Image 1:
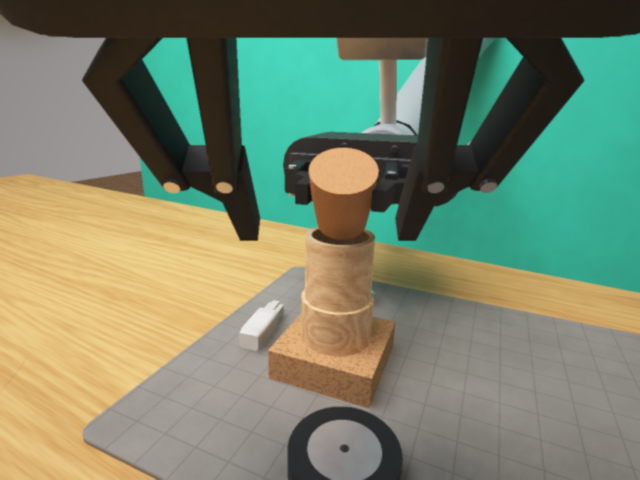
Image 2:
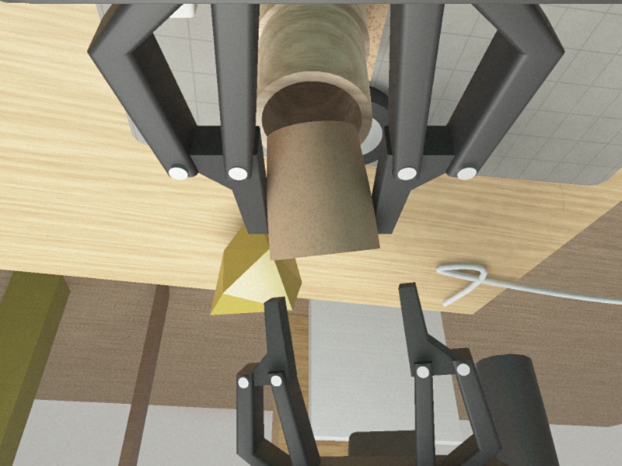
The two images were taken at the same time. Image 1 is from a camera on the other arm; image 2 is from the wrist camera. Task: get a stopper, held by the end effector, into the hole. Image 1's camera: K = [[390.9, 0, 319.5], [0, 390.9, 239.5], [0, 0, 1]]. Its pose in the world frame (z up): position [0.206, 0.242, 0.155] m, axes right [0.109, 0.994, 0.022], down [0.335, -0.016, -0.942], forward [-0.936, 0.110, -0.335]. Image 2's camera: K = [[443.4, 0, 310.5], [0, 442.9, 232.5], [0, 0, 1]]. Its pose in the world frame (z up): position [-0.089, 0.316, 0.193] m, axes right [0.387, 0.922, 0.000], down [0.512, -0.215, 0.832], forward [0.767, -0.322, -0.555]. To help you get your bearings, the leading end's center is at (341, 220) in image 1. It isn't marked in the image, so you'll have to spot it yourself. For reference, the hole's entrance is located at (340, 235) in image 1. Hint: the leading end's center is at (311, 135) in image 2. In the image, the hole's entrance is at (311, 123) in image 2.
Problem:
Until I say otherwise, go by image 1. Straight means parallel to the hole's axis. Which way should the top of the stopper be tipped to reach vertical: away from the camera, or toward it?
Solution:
away
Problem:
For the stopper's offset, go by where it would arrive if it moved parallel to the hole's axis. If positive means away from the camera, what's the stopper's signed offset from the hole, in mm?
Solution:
+2.2 mm
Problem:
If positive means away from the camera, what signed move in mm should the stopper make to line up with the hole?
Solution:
-2.2 mm
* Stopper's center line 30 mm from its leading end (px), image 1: (343, 180)
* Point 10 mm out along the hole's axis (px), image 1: (341, 217)
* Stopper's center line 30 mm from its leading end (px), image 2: (322, 231)
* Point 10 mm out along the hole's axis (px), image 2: (311, 145)
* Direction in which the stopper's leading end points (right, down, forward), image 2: [-0.11, -0.99, 0.05]
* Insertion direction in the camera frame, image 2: [0.00, -0.83, 0.55]
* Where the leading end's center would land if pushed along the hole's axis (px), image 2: (311, 117)
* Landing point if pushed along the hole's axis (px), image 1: (341, 233)
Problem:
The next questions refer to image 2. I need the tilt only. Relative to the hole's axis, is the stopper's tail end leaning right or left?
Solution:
Right
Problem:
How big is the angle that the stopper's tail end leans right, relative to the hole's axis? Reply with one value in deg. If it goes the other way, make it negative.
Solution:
6.2
